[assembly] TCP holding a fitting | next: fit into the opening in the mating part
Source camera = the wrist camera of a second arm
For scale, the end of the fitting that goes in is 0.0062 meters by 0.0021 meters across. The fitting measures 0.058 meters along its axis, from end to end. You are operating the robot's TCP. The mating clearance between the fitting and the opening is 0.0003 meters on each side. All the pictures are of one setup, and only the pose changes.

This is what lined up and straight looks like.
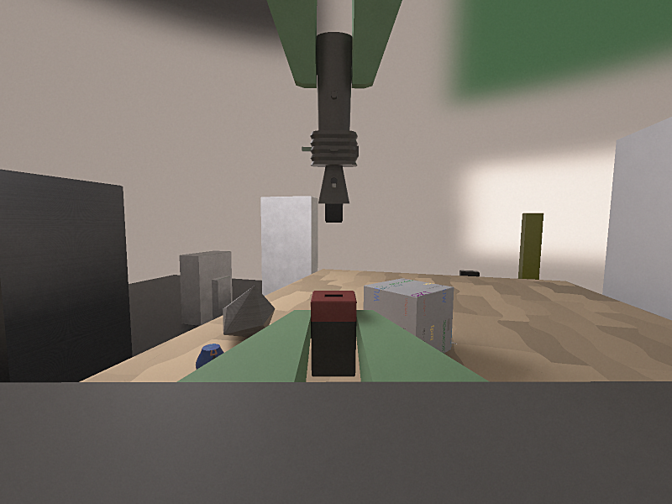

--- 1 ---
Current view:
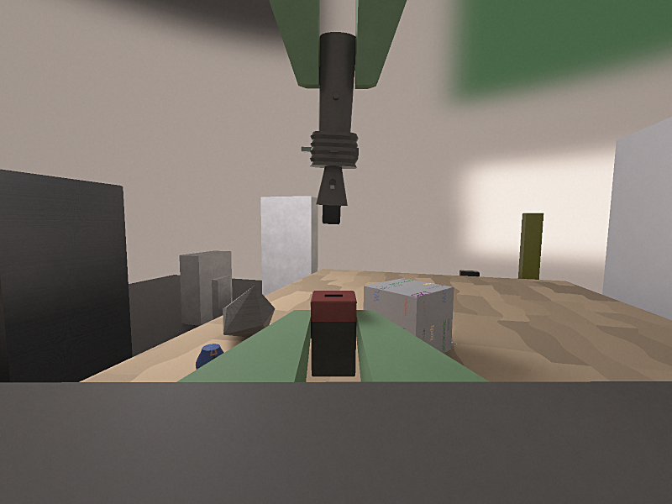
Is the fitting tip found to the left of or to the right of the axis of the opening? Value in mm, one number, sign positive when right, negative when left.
-1.0

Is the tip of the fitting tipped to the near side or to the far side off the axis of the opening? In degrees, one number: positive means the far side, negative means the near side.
0

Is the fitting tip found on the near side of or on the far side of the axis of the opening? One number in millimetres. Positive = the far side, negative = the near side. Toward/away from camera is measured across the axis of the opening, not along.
-1.0
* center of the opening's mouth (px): [333, 295]
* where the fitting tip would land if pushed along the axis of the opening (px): [331, 296]

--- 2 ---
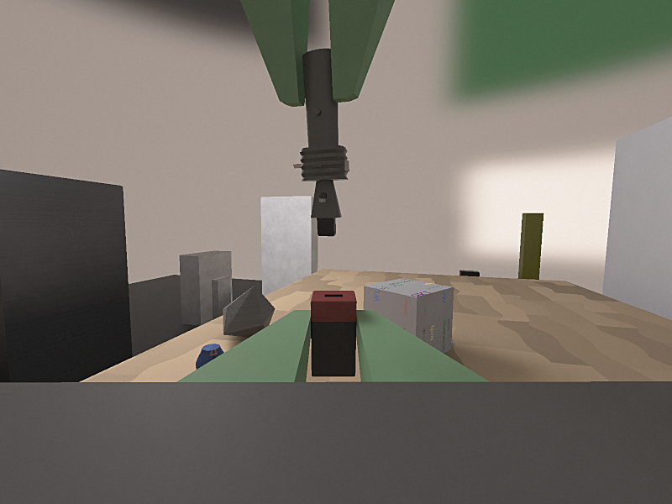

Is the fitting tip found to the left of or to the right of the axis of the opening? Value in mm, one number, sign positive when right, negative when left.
-2.4

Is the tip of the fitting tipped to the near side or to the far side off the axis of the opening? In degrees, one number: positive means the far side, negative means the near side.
0

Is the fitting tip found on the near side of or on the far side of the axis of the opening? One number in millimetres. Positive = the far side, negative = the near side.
-0.2
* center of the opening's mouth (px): [333, 295]
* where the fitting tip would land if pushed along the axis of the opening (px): [327, 295]

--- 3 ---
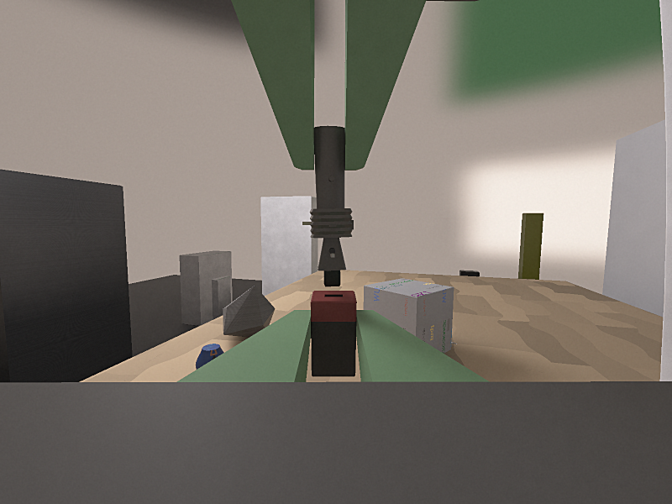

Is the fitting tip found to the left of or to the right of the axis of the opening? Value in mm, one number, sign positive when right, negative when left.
-0.5

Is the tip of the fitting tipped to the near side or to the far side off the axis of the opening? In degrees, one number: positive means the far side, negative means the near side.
-3

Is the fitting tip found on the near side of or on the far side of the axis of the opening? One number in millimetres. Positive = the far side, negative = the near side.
5.4
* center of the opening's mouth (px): [333, 295]
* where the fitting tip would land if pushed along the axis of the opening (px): [332, 290]
